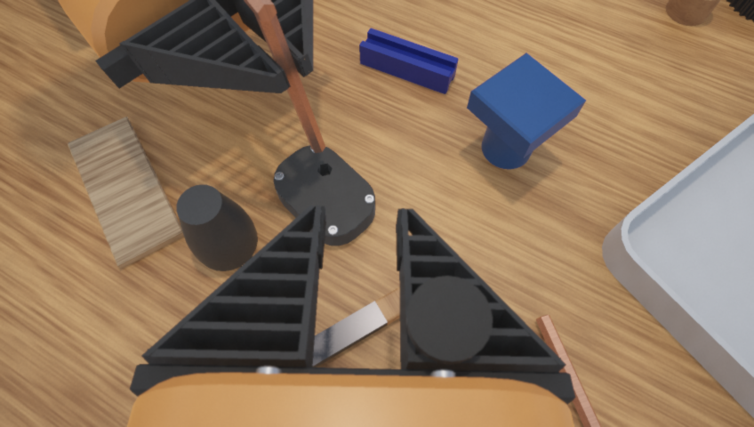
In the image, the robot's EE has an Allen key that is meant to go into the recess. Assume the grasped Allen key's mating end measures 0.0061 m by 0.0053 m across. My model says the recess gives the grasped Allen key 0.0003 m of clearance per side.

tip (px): (318, 147)
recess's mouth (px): (324, 169)
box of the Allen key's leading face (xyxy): [312, 142, 325, 153]
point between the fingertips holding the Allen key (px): (294, 73)
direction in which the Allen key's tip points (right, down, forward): [0.11, 0.44, 0.89]
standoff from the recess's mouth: 11.9 mm
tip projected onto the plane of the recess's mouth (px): (321, 162)
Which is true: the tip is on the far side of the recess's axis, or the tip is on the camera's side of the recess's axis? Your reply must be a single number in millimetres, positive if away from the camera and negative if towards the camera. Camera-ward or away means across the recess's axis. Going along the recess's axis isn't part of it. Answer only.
4.0
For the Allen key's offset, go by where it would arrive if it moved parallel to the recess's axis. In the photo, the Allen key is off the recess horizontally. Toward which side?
The left side
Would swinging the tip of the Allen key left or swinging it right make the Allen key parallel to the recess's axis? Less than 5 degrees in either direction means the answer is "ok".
left
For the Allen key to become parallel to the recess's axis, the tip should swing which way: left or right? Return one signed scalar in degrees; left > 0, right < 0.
6
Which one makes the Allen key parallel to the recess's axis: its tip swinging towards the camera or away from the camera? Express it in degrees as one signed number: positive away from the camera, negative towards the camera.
1
